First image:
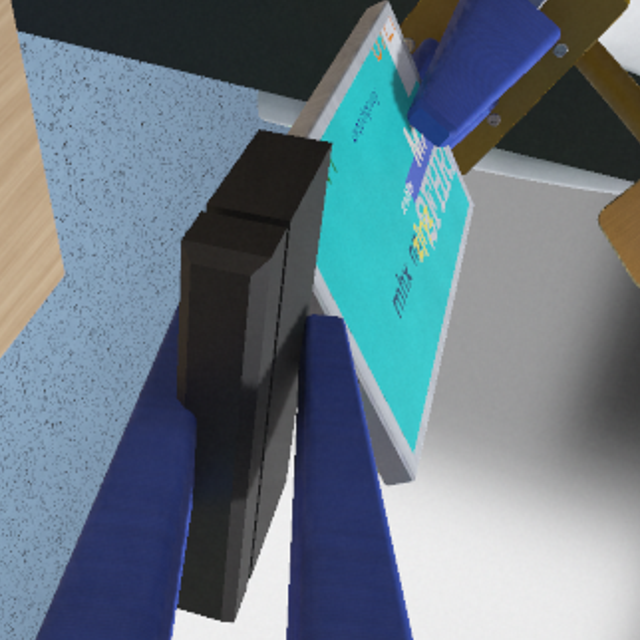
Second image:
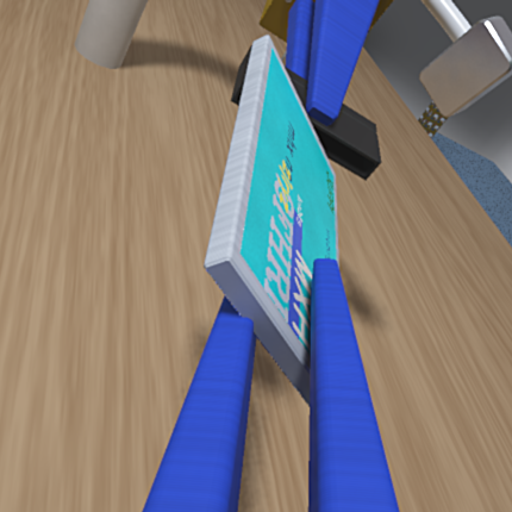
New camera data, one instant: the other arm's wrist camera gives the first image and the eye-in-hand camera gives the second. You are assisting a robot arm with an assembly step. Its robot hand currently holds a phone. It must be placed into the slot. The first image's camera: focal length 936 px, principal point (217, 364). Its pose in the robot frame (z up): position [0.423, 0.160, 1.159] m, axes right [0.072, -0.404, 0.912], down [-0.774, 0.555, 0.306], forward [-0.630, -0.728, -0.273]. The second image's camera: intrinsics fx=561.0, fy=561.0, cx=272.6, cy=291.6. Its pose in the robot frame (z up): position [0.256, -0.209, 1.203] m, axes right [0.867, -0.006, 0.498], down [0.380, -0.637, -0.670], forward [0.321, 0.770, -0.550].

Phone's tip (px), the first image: (331, 356)
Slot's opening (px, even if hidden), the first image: (275, 326)
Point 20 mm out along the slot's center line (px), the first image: (301, 270)
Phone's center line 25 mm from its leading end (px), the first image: (356, 290)
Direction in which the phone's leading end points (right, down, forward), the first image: [-0.30, 0.57, -0.76]
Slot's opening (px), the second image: (308, 133)
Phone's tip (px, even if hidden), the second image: (297, 114)
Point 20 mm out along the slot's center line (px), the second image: (307, 156)
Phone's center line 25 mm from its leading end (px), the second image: (296, 145)
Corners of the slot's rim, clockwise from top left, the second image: (245, 84), (376, 164), (365, 177), (235, 100)
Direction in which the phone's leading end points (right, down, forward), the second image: [0.06, -0.70, 0.71]
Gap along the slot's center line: 11 mm
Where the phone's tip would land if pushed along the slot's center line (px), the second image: (298, 102)
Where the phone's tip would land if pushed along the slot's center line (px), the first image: (319, 388)
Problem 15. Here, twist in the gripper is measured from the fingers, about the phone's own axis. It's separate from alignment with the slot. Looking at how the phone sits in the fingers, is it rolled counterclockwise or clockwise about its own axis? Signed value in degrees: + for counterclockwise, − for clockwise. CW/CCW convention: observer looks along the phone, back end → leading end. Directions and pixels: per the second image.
27.8
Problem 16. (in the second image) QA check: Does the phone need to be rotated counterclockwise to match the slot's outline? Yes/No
Yes
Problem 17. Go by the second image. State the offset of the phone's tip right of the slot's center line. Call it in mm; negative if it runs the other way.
-5
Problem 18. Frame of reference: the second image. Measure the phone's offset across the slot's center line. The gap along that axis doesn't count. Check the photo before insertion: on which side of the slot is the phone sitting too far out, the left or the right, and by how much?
The left, 5 mm
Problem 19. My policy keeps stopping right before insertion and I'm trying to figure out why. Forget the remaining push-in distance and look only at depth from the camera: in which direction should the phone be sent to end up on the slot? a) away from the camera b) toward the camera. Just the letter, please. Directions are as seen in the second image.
a
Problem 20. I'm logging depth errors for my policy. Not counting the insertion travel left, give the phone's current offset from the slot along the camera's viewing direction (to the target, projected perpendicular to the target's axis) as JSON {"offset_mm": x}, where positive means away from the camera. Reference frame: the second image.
{"offset_mm": -14}
